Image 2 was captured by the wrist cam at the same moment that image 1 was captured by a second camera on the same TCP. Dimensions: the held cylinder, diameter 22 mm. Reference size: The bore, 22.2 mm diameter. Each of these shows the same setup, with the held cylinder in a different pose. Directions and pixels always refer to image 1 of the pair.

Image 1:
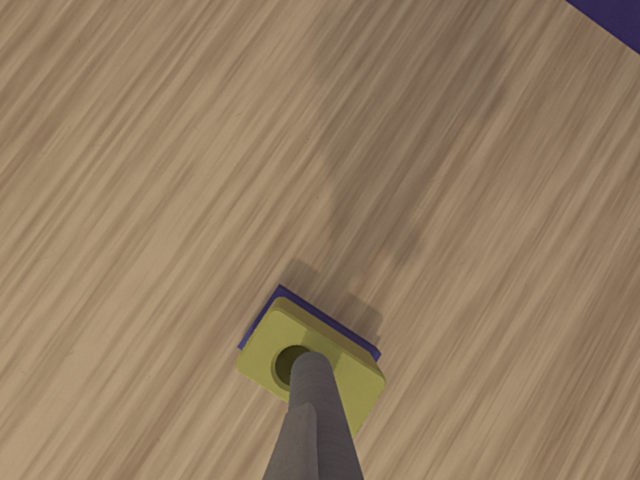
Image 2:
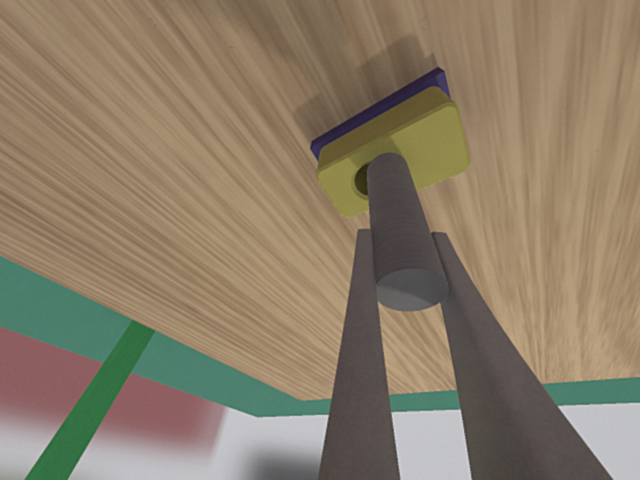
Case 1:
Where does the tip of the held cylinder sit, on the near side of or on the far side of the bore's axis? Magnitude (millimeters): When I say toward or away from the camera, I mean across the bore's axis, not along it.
3 mm to the far side
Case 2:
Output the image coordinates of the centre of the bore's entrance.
(295, 367)
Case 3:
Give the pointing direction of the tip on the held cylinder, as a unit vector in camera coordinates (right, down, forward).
[-0.08, 0.07, 0.99]

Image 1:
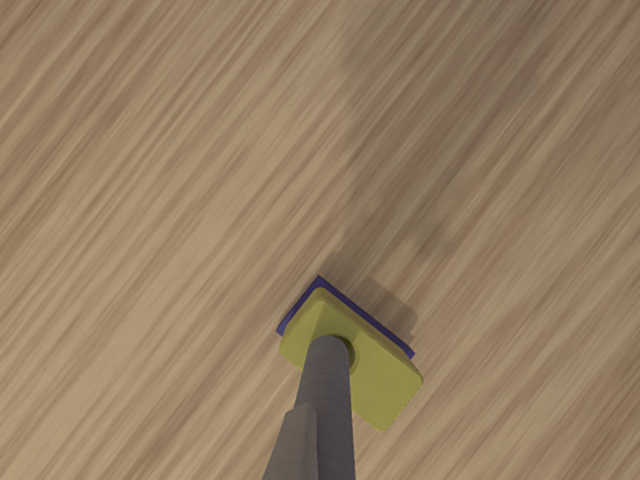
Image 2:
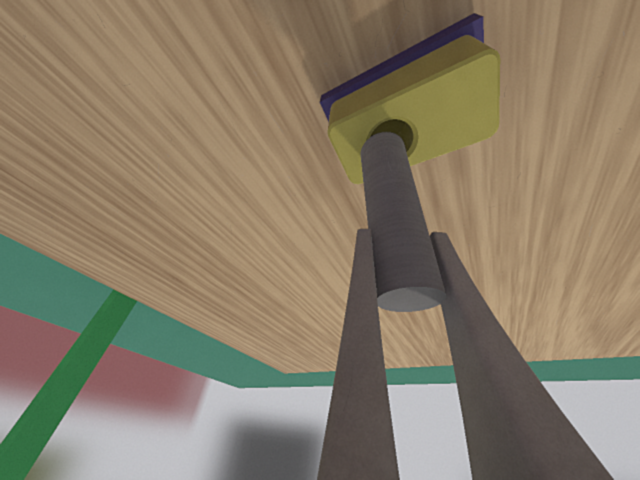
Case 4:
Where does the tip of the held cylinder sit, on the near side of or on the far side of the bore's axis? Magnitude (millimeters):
3 mm to the near side
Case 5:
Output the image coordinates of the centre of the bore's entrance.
(335, 356)
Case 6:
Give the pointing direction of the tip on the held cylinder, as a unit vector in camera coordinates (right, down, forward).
[0.08, -0.09, 0.99]

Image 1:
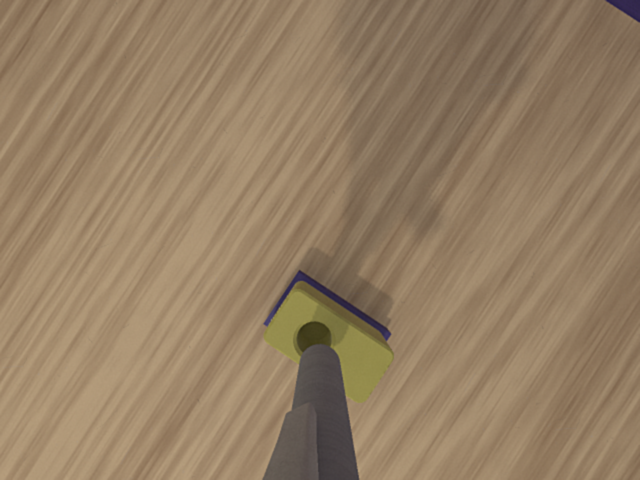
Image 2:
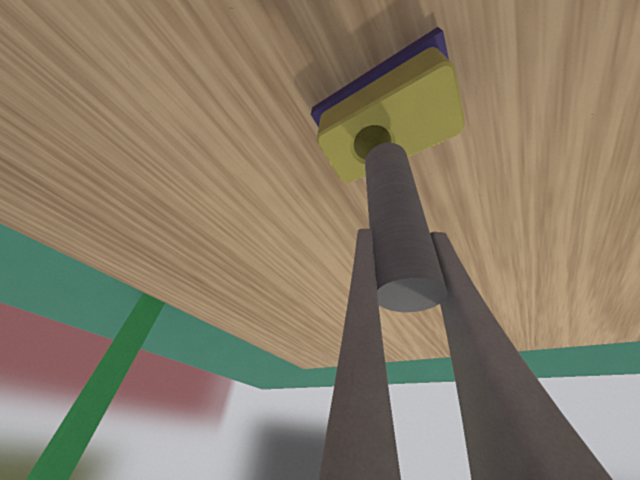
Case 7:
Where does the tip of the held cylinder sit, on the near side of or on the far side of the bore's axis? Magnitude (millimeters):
5 mm to the far side
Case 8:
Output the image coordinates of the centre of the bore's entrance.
(314, 340)
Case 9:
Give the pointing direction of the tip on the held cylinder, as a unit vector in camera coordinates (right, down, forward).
[0.00, 0.00, 1.00]

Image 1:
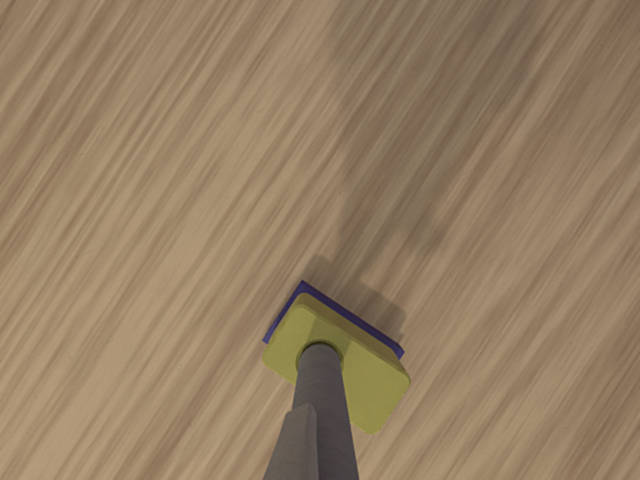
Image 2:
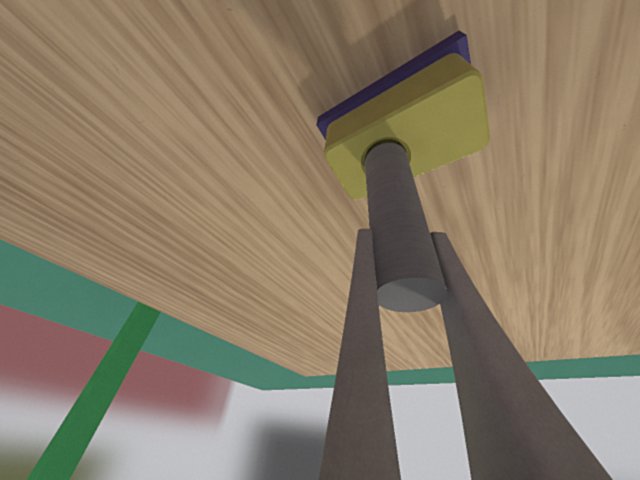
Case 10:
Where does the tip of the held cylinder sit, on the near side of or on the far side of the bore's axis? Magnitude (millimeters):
0 mm
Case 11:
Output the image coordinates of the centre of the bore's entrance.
(319, 363)
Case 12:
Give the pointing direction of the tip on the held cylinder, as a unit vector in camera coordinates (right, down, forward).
[0.00, 0.00, 1.00]

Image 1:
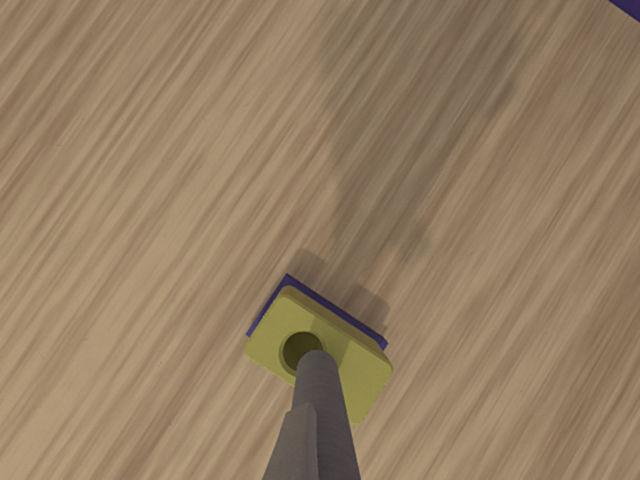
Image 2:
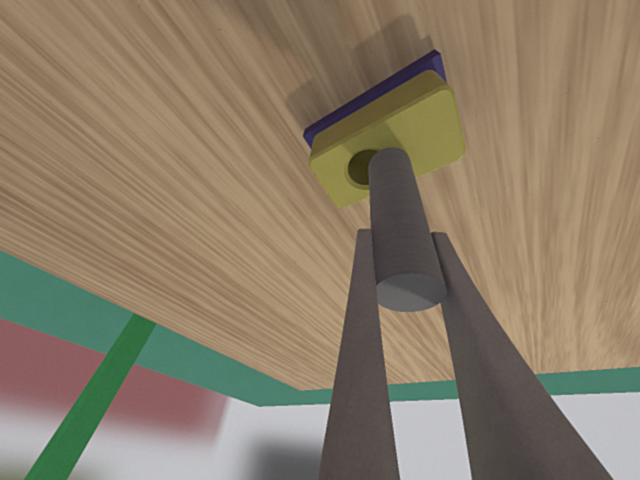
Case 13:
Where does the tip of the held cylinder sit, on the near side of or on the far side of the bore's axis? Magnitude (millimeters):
9 mm to the far side
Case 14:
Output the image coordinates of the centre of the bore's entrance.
(302, 353)
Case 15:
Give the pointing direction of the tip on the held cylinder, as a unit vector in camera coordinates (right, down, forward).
[-0.03, 0.05, 1.00]
